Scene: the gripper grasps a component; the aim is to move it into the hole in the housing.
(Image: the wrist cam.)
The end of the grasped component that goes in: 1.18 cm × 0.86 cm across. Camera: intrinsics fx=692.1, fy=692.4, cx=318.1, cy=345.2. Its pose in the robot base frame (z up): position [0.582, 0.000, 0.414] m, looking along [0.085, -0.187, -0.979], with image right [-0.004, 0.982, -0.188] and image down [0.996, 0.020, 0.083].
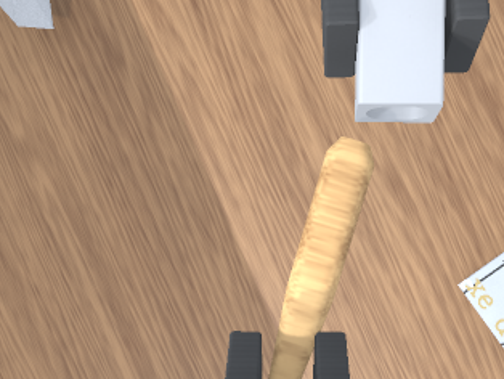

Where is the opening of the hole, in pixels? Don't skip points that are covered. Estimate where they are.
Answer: [397, 113]
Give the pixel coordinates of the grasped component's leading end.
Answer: [355, 141]
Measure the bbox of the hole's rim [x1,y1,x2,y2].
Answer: [366, 106, 428, 119]
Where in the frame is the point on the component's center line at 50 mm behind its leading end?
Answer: [295, 342]
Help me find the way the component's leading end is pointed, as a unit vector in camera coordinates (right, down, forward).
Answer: [0.29, -0.94, -0.19]
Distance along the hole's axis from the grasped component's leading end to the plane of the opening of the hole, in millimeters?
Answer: 6.7 mm
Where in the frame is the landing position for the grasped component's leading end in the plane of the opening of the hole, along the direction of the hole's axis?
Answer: [356, 112]
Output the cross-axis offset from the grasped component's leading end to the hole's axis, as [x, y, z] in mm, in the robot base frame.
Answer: [0.1, 9.4, -2.7]
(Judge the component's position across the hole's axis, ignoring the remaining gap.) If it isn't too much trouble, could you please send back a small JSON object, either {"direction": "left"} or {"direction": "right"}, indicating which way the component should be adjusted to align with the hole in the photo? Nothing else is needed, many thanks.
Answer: {"direction": "right"}
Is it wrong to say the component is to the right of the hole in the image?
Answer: Yes
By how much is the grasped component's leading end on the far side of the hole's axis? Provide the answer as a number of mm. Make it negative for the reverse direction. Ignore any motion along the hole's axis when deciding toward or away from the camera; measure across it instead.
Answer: -1.6
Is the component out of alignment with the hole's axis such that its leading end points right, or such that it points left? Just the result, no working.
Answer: Right
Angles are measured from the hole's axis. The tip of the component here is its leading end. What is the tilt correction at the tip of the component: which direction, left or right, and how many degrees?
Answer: Left, 17°
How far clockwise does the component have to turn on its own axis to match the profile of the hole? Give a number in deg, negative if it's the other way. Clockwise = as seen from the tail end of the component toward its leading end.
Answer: 0
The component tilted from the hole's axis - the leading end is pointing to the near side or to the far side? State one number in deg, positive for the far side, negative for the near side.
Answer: -7
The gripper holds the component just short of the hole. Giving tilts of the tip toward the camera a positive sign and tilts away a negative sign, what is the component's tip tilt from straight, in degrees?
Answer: +7°
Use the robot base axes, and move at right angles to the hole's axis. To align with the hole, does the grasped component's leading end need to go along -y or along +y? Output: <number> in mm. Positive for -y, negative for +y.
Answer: -9.4
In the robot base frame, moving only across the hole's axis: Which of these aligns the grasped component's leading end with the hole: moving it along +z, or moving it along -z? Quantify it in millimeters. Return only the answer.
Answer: -z, 2.7 mm
